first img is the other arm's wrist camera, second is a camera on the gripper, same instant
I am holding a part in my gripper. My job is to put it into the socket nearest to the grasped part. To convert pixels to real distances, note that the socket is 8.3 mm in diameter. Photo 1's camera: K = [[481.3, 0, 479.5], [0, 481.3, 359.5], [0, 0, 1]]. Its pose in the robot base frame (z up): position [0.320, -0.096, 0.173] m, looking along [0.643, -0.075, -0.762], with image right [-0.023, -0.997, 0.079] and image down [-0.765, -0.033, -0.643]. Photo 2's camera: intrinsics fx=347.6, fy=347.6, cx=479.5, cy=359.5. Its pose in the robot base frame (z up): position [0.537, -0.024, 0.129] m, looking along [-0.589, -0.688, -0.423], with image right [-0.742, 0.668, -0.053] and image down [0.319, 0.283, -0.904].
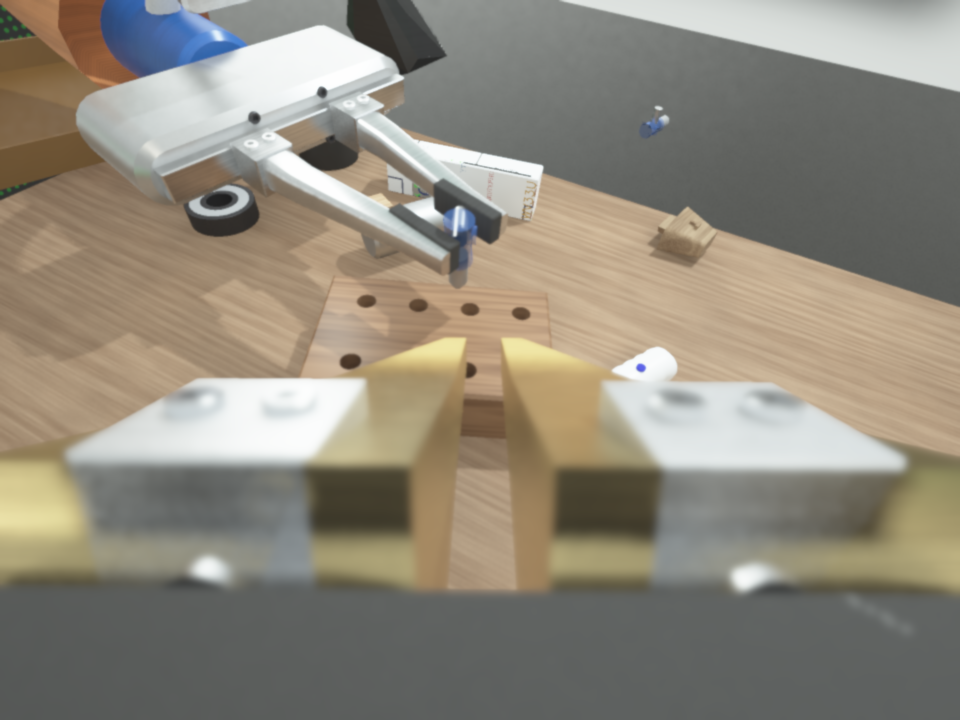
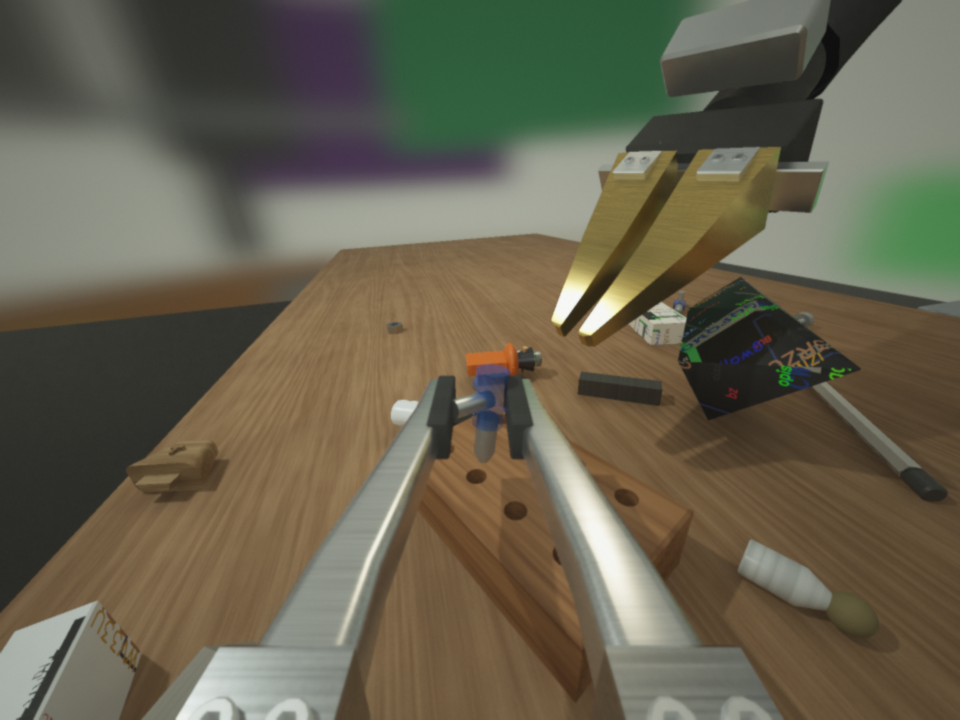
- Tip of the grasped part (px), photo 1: [457, 285]
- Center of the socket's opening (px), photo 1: [470, 309]
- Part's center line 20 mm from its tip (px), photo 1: [458, 251]
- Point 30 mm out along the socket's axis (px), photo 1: [475, 253]
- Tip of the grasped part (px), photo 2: [483, 460]
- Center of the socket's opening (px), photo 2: [476, 476]
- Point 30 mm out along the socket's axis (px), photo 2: [471, 413]
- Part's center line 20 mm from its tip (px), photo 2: [488, 412]
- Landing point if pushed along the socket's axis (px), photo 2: [484, 485]
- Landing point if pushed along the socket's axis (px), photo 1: [456, 307]
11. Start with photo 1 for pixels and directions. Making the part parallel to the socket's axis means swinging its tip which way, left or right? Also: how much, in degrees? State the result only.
1° left
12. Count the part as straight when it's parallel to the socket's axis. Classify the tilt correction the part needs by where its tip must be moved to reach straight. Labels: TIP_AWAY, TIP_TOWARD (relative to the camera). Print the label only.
TIP_TOWARD
